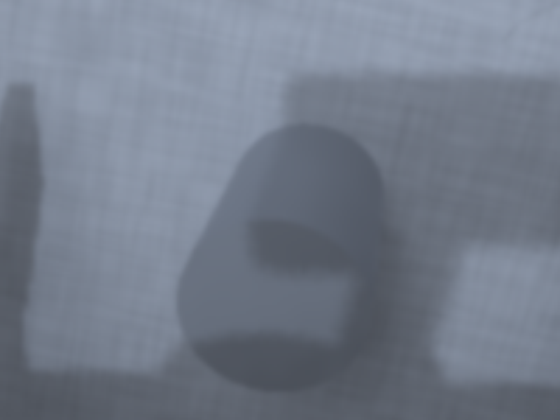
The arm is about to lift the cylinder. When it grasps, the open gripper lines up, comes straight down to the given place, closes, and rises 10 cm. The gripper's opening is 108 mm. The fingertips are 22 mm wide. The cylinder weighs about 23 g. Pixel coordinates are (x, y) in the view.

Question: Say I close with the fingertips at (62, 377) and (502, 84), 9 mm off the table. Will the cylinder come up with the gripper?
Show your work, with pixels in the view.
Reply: Way in: clear.
The fingers overlap it by 24 mm from their tips.
Width at the pads: 30 mm
Once gripped, the pads press on it head-on.
Weight: about 23 g
Center of mass: (293, 244), 0 mm horizontally from the middle of where it's gripped
The pads can hold that.
Answer: Yes
